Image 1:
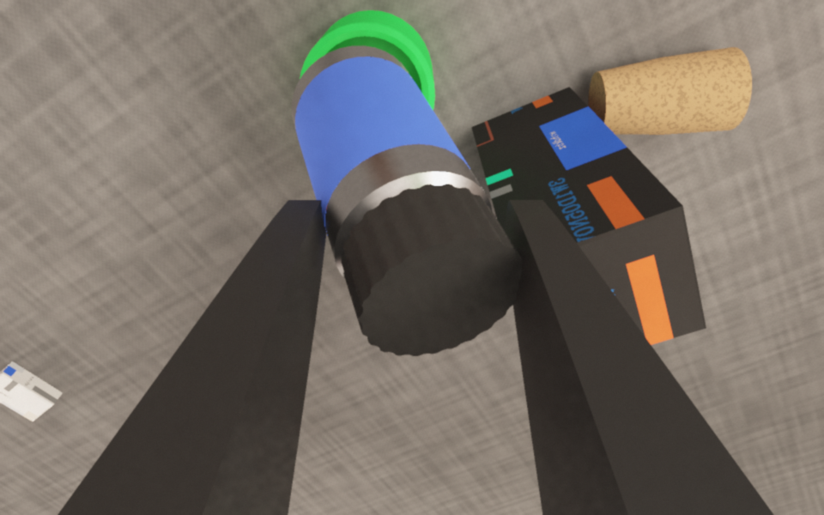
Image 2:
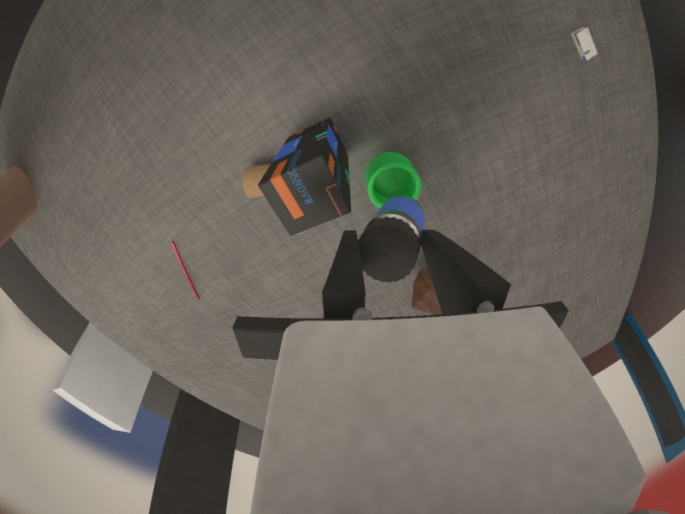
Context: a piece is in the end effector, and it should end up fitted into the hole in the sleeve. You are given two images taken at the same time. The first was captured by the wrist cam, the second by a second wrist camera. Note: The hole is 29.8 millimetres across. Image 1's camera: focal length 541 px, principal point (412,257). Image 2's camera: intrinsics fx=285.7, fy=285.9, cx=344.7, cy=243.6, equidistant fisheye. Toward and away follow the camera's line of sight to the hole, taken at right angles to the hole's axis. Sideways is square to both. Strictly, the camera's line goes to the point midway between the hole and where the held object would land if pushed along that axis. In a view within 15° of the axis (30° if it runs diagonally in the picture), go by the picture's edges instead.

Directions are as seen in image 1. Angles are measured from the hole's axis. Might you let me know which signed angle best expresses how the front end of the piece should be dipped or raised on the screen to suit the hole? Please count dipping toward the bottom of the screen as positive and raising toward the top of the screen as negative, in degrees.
+14.1°
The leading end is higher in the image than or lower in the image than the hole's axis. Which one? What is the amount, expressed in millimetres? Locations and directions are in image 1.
5.9 mm higher
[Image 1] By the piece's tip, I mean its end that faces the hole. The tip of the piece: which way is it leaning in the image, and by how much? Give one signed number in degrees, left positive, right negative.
17.9°
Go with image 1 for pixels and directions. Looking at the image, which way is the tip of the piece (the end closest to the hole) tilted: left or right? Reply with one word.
left
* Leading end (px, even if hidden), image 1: (352,102)
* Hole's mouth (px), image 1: (367,96)
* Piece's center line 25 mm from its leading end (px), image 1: (383,168)
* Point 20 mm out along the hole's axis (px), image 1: (360,118)
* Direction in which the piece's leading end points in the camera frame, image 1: [-0.30, -0.69, 0.66]
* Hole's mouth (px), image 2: (394,188)
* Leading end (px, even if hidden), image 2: (402,216)
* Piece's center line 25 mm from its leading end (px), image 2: (397,229)
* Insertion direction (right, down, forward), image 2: [-0.01, -0.59, 0.81]
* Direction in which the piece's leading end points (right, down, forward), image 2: [0.30, -0.35, 0.89]
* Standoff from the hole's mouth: 27.4 mm
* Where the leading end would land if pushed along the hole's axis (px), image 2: (395,196)
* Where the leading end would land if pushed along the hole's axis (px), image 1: (363,73)
